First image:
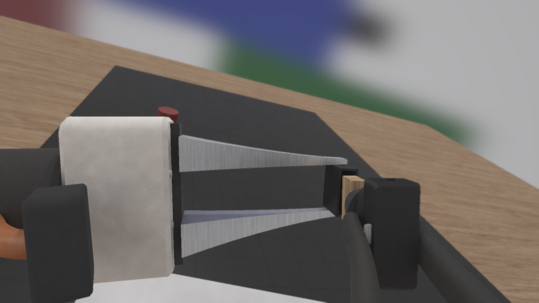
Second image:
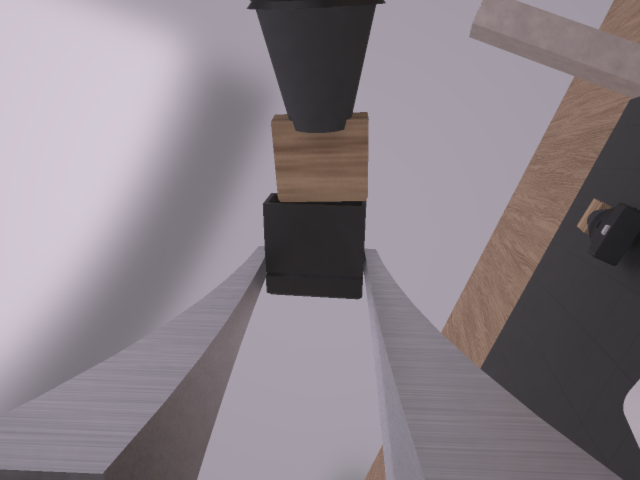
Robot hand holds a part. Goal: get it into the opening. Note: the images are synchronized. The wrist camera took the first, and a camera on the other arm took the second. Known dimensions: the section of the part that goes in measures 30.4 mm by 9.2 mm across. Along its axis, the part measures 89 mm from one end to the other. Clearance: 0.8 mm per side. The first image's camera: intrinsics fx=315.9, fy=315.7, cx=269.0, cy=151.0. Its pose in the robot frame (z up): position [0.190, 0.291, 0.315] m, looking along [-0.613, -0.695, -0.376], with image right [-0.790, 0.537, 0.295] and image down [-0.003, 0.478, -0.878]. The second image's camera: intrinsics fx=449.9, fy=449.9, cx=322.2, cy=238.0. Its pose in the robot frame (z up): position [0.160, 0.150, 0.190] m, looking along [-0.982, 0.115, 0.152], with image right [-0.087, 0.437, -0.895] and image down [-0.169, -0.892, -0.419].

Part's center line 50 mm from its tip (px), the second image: (317, 40)
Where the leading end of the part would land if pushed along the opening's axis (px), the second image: (323, 199)
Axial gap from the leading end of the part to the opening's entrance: 1.3 mm
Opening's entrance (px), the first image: (347, 192)
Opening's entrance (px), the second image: (316, 199)
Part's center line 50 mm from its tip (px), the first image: (369, 214)
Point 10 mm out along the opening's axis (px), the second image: (316, 171)

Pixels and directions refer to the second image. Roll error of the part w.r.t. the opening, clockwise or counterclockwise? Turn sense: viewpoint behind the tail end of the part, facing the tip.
Counterclockwise

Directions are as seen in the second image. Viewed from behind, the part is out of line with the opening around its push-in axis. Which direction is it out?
Counterclockwise

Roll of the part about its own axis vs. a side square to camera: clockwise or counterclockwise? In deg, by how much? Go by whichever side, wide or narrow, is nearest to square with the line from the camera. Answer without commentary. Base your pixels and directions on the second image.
Clockwise, 4 degrees
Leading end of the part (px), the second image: (323, 196)

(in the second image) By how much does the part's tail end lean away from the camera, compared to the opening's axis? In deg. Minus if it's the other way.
-8

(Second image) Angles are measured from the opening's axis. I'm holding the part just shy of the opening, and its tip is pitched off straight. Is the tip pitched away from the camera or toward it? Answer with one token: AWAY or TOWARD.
AWAY
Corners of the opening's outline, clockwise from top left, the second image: (274, 194), (362, 197), (361, 206), (267, 202)

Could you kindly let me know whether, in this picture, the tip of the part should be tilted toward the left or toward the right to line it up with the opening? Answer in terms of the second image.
The tip should be tilted toward the left.
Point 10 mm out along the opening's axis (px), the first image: (352, 196)
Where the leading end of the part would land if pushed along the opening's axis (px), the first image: (347, 196)
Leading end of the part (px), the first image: (348, 196)

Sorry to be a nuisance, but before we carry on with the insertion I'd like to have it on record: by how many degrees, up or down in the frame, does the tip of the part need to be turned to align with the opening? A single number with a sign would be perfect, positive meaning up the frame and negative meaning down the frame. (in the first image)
+2°
